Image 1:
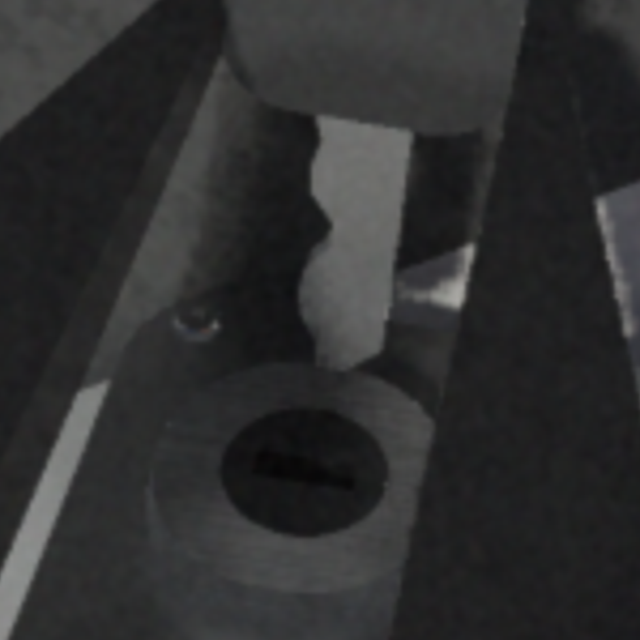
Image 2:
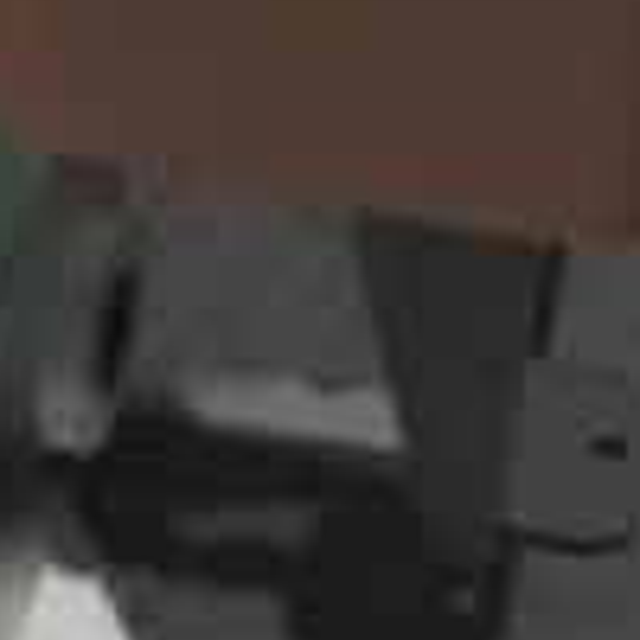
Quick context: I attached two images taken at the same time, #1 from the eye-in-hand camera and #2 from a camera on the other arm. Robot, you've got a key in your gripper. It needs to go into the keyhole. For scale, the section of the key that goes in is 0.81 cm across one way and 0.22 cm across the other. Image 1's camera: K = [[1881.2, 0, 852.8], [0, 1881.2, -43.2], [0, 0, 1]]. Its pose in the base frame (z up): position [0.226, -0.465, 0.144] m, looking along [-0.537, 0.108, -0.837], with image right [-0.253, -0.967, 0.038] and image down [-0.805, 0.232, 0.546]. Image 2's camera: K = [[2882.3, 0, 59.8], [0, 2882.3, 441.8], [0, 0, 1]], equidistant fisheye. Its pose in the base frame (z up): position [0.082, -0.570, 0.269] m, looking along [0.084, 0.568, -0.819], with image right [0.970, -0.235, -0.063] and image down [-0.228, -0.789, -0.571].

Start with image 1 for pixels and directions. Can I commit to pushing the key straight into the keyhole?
No. Tilt the key's tail end 3° right, pivoting on its tip. Shift the key 6.3 mm to the near side. Then guide it straight in.
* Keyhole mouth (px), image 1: [305, 470]
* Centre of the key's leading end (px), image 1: [332, 359]
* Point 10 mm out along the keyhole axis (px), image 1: [321, 390]
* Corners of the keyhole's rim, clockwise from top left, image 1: [258, 449], [358, 466], [353, 491], [251, 474]
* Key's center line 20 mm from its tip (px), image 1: [354, 184]
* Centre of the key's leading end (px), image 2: [181, 385]
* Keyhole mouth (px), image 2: [113, 335]
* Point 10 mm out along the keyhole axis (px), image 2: [205, 355]
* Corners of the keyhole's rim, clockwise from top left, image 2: [124, 295], [125, 311], [101, 375], [100, 359]
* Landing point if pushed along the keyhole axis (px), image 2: [115, 371]
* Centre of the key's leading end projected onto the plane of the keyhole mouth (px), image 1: [321, 416]

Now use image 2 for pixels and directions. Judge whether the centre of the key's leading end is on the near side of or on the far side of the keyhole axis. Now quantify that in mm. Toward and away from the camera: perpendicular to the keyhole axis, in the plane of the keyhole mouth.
5.1 mm to the far side

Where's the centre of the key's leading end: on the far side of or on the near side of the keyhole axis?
Far side
